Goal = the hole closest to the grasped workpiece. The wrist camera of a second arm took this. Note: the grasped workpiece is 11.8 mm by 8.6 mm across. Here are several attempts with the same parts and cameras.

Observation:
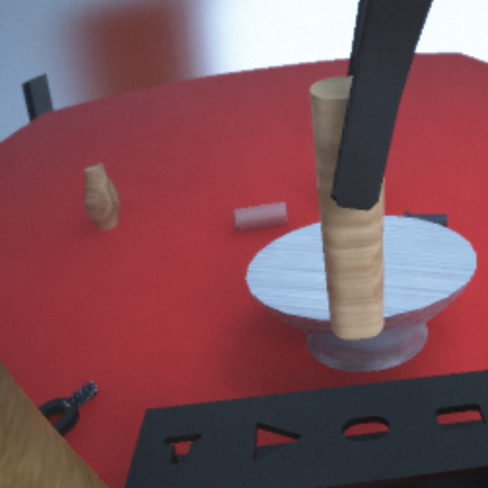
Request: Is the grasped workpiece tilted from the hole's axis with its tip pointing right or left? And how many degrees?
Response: Left, 1°
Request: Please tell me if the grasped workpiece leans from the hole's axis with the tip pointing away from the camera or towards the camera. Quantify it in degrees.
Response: Away, 16°
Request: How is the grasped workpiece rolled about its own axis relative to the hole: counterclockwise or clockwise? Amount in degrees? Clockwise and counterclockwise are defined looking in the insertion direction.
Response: Clockwise, 2°
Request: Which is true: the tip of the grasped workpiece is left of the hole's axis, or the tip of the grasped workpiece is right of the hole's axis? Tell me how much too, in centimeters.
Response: Right, 0.05 cm
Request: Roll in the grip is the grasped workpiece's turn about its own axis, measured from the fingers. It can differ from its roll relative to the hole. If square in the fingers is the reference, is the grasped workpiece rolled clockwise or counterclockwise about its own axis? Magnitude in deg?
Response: 0°

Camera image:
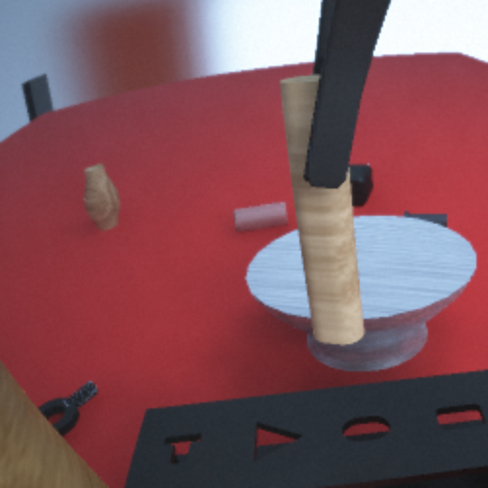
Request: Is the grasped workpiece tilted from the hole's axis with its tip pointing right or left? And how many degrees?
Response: Right, 1°
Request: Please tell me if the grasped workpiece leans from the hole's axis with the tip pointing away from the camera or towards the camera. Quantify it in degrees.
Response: 0°
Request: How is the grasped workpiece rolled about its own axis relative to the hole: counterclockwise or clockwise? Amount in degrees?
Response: Clockwise, 24°
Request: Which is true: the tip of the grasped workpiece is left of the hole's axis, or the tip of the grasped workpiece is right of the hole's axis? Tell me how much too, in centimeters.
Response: Left, 0.38 cm
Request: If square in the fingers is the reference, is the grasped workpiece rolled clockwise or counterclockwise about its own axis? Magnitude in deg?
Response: Clockwise, 29°

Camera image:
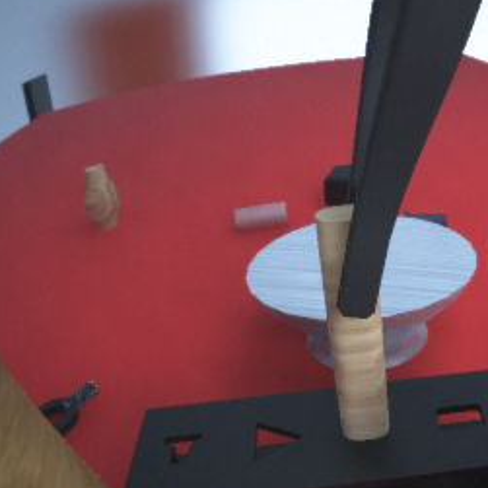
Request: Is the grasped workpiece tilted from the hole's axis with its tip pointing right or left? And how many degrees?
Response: 0°
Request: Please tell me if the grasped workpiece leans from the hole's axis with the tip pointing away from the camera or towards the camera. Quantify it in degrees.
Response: 0°
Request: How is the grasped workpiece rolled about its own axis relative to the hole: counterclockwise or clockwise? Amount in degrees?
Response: 0°
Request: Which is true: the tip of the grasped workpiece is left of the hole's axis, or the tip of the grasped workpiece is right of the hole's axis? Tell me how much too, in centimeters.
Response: 0.00 cm
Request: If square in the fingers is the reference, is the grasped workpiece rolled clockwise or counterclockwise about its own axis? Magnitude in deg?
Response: 0°

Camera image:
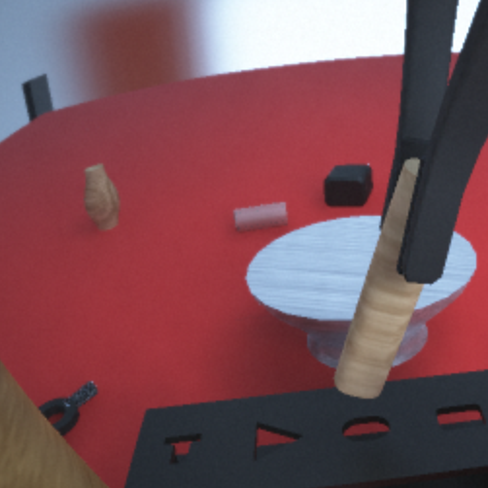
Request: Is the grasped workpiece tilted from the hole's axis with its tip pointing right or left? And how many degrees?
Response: Left, 18°
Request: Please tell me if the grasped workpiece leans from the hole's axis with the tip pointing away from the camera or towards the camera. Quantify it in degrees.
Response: Away, 10°
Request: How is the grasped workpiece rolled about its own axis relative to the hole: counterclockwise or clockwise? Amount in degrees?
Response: Clockwise, 8°
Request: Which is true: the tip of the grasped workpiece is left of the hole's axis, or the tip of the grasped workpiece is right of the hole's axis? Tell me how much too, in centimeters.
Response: Left, 0.07 cm
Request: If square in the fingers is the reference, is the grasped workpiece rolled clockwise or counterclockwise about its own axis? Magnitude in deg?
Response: Clockwise, 12°

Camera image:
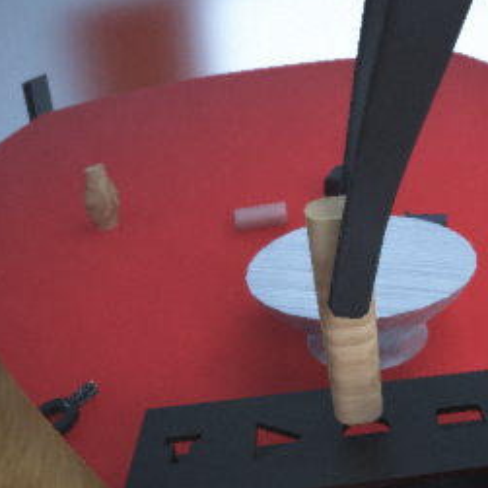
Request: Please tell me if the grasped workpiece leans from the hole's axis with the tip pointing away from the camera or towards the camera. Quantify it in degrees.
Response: Away, 9°
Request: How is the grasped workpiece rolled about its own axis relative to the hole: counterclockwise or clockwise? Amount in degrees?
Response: 0°
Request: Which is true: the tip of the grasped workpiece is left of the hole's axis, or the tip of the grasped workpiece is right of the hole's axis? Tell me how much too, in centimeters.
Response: Left, 0.13 cm
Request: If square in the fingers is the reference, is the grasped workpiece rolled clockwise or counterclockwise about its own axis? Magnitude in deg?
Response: 0°

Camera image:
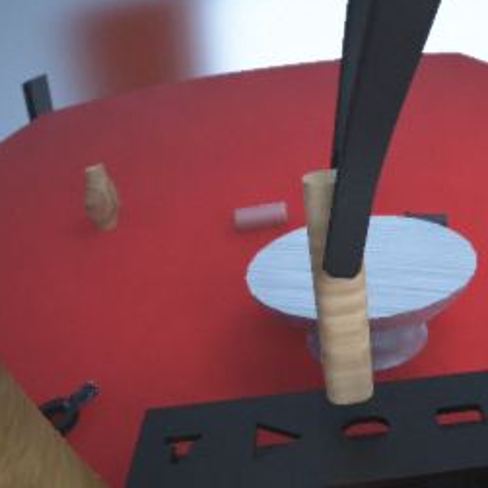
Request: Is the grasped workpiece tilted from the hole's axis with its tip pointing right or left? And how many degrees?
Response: Left, 1°
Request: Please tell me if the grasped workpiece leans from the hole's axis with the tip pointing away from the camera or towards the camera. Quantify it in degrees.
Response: Away, 2°
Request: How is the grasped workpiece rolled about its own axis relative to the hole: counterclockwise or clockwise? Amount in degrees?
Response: Counterclockwise, 5°
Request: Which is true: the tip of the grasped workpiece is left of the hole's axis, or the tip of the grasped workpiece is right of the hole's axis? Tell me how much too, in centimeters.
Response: Left, 0.29 cm
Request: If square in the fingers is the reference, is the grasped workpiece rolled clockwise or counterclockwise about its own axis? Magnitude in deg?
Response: Counterclockwise, 3°
